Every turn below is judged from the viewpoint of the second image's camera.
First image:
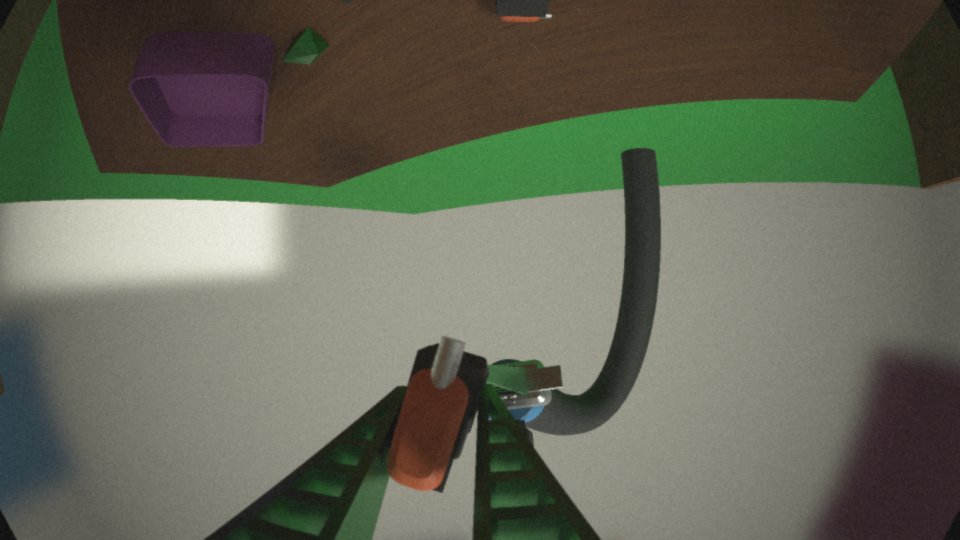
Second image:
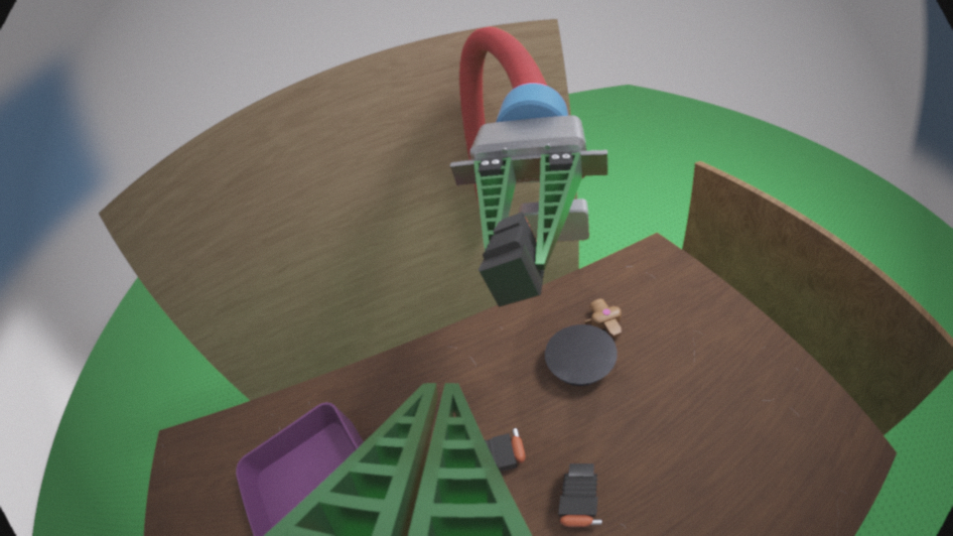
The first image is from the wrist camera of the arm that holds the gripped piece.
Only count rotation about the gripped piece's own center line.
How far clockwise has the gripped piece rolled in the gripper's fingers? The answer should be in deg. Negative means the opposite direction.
-18.6
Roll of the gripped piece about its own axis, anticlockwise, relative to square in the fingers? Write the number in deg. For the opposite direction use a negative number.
+18.6
